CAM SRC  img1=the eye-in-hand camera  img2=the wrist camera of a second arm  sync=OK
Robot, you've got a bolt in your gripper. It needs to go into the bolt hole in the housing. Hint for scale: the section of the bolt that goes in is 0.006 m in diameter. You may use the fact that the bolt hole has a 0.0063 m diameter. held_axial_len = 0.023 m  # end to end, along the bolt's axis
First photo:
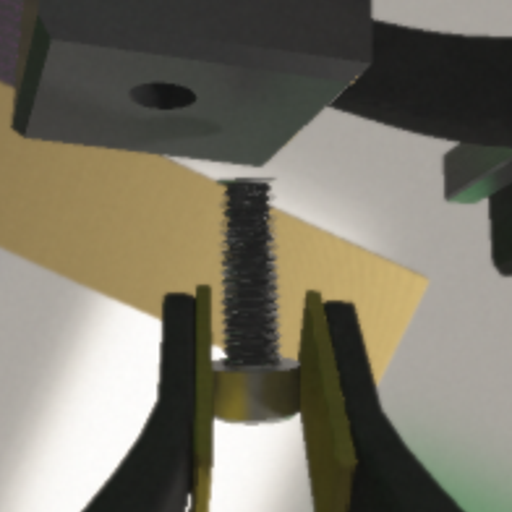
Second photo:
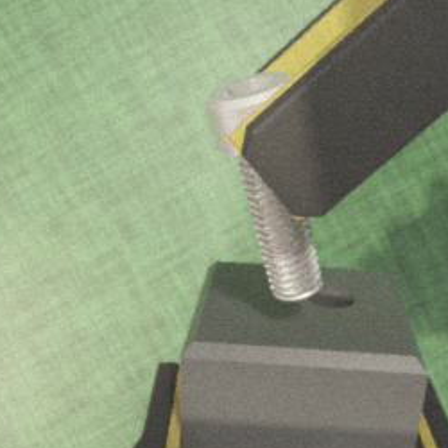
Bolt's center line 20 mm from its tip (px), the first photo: (252, 382)
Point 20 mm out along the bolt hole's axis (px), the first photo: (150, 311)
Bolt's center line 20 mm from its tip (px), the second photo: (256, 118)
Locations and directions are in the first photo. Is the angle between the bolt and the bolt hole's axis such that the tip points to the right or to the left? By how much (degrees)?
Left, 4.2 degrees
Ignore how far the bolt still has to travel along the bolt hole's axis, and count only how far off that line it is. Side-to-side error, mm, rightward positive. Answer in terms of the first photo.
8.3 mm
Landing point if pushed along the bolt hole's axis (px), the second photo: (293, 328)
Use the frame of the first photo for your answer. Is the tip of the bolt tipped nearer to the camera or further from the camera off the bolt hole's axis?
Nearer
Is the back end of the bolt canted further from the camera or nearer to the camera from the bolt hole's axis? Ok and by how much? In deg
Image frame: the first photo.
Further, 17.5 degrees
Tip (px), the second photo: (297, 287)
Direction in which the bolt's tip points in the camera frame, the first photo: [-0.03, -1.00, -0.05]
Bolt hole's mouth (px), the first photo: (162, 96)
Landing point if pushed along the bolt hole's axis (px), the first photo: (248, 127)
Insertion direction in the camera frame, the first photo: [0.05, -0.97, 0.25]
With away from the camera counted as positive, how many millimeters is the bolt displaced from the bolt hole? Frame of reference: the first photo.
7.1 mm
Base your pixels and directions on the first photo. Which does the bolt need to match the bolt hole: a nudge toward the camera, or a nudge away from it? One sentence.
It needs a nudge toward the camera.
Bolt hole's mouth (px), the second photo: (330, 298)
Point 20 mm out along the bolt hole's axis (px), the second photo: (346, 142)
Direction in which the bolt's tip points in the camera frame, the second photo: [0.25, 0.81, 0.53]
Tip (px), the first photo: (246, 178)
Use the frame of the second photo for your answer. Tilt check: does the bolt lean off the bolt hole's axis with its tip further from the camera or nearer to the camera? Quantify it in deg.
Further, 9.7 degrees
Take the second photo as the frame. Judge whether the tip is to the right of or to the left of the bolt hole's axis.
Left
